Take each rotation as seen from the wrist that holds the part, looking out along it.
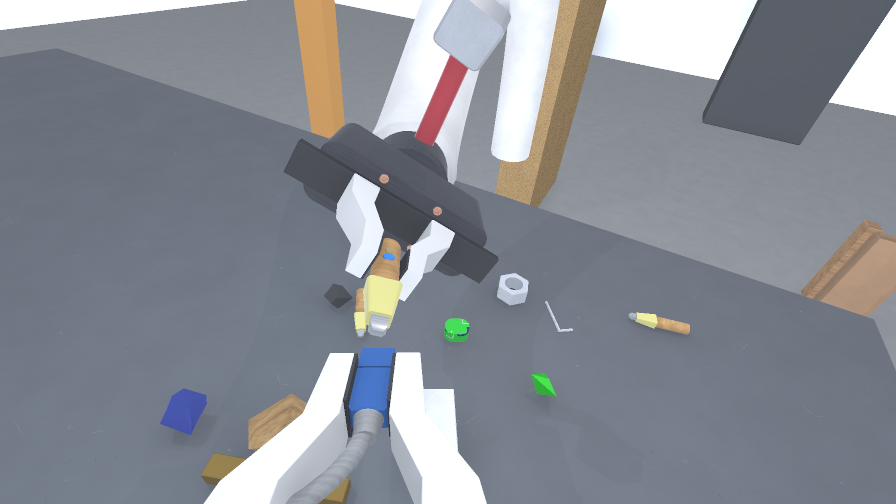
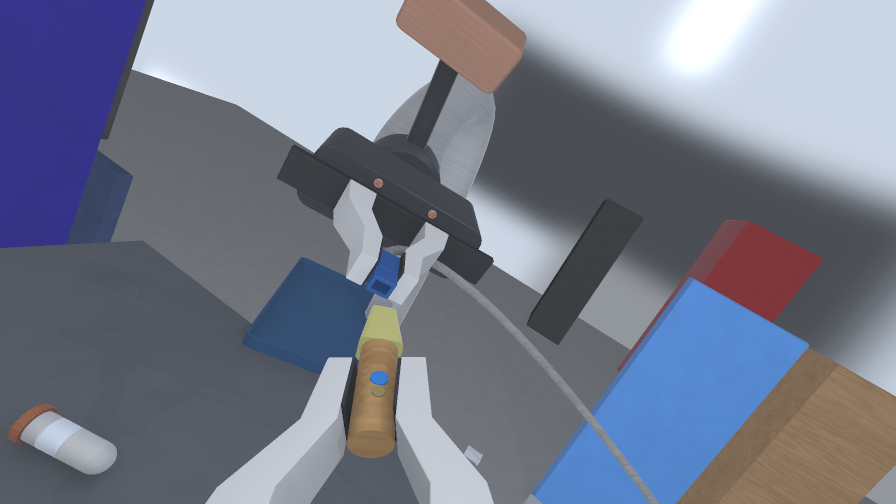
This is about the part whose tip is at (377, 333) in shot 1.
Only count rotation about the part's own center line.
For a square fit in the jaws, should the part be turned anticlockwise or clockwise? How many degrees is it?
Anticlockwise, 15°
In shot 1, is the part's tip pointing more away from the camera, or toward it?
Toward
